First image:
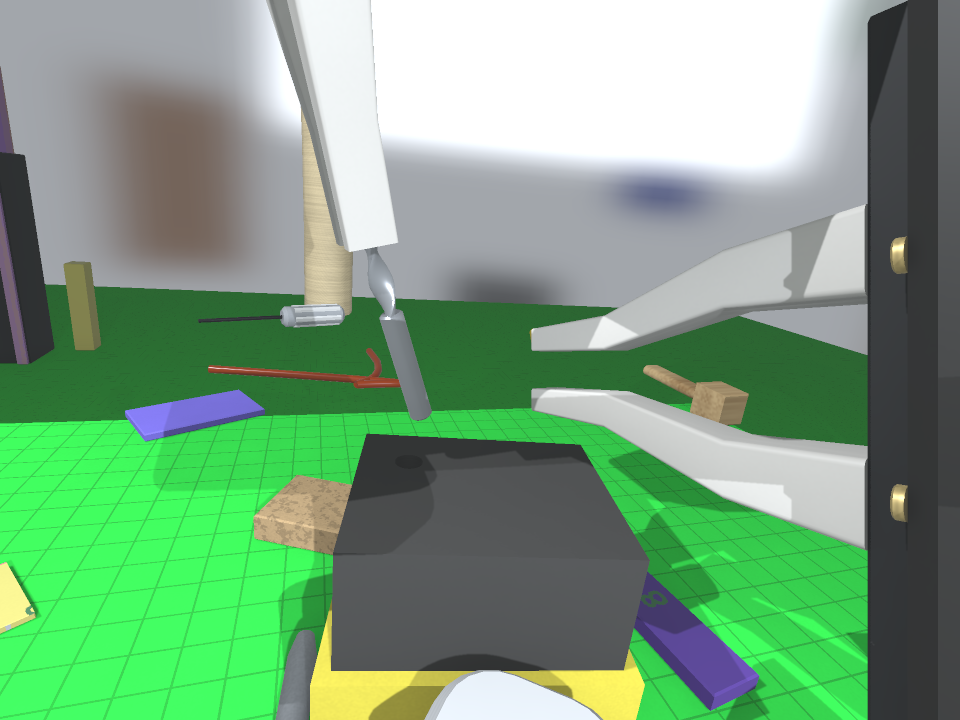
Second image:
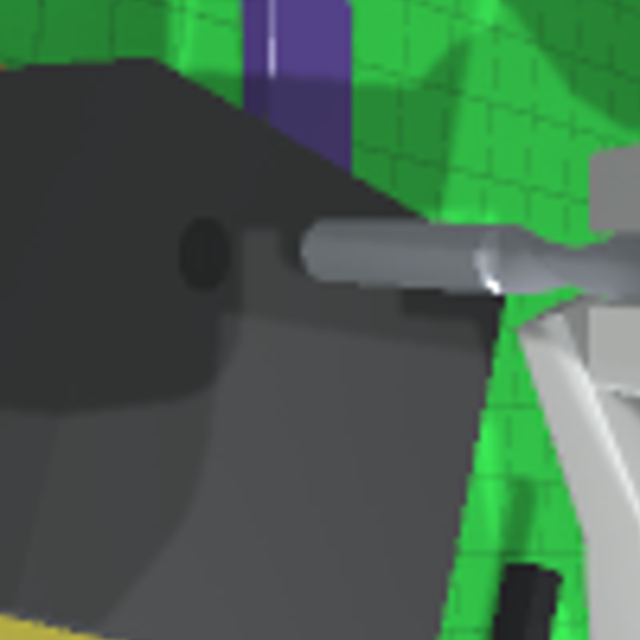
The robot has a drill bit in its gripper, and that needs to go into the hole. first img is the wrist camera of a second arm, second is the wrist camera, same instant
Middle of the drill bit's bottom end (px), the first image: [421, 415]
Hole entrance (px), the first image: [408, 461]
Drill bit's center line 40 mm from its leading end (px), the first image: [377, 269]
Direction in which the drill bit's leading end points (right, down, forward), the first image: [0.20, 0.88, 0.42]
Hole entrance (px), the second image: [205, 254]
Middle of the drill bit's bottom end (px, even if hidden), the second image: [325, 250]
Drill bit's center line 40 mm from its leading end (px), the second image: [593, 262]
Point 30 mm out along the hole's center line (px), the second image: [455, 259]
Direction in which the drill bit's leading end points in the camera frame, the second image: [-0.55, -0.02, 0.84]
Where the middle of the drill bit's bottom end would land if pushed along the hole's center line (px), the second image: [225, 248]
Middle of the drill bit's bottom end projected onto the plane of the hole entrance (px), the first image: [418, 459]
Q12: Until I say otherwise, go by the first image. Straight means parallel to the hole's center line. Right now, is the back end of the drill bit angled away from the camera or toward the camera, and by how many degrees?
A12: Toward the camera, 7 degrees
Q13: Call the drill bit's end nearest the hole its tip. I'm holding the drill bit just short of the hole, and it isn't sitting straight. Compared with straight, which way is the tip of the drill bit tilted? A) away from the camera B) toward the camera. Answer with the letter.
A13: A
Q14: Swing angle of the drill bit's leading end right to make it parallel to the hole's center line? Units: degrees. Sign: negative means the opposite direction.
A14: -18
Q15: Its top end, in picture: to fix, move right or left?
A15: right
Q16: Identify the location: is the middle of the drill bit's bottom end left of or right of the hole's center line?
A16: Right
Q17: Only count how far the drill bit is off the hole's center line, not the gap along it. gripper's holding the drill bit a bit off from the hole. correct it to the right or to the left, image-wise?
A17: to the left
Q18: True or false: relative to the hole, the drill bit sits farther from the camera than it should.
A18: True
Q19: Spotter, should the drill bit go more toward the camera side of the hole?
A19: Yes
